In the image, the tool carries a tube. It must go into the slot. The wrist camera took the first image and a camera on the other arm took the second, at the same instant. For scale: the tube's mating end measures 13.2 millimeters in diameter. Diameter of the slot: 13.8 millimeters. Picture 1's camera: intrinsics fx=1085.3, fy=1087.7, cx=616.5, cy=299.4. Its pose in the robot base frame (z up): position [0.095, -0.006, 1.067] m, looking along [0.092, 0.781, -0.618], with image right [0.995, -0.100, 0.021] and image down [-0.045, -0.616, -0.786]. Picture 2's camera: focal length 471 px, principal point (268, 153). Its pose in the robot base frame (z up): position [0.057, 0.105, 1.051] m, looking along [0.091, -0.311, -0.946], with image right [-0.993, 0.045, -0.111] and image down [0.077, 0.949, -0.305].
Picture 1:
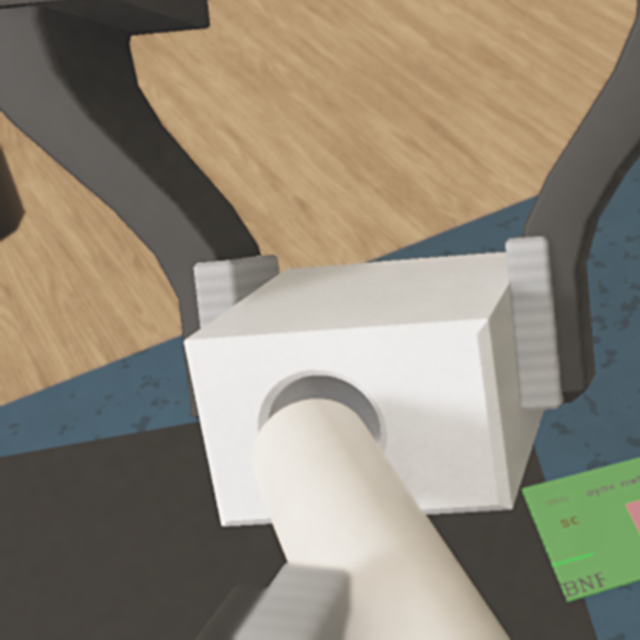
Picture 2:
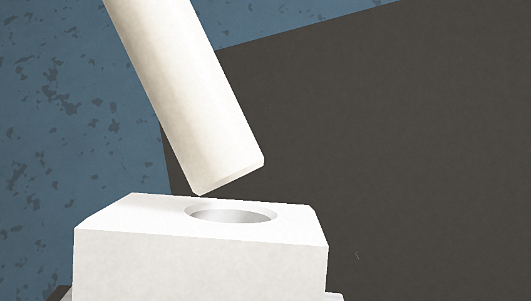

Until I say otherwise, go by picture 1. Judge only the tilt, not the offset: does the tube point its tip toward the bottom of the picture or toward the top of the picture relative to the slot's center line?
Up
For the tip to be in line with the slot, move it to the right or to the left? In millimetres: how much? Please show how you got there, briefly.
Tip at (309, 450), slot at (321, 431)
Gap along the axis ≈ 5.4 mm
Pushed straight in, it lands at (324, 432)
Its miss has a component of 2.4 px to the right
Scale that way ≈ 8.19 px/mm
Offset = 2.4 / 8.19 = 0.3 mm
Answer: Left, 0.3 mm
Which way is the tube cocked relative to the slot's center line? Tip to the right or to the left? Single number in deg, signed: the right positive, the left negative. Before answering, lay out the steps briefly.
Tip at (309, 450)
30 mm back along its center line: (377, 577)
If it were straight, that would be at (200, 586)
The difference has a component of 161.9 px to the right
At about 10.87 px/mm, that's 161.9 / 10.87 = 14.9 mm
Its rear end leans asin(14.9 / 30) = 30° that way, so its tip points to the left
Answer: -30
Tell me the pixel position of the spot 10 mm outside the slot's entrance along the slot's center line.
(293, 466)
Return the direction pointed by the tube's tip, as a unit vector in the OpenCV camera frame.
[-0.45, -0.27, 0.85]
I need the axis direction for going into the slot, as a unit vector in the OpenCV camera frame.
[0.05, -0.27, 0.96]
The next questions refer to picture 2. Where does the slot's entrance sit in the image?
(231, 212)
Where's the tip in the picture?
(231, 180)
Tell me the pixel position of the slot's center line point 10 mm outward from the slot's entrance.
(235, 153)
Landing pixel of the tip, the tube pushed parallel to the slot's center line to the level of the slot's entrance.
(229, 211)
